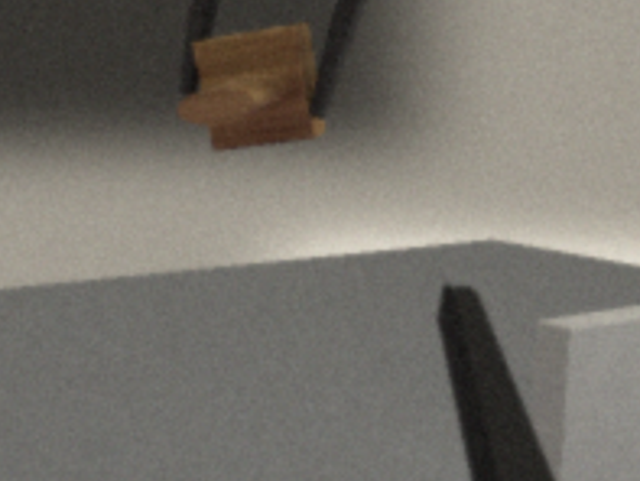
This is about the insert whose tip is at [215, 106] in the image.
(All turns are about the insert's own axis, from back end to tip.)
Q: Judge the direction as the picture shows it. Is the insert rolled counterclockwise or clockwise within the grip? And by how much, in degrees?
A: 16° counterclockwise
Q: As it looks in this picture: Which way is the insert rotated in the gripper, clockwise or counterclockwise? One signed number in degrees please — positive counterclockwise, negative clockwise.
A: 16
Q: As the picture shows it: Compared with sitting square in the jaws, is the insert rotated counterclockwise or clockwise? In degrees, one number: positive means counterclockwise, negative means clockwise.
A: 16
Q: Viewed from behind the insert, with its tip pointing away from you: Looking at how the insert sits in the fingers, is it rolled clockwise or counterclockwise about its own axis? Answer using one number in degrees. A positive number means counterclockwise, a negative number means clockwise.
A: -16
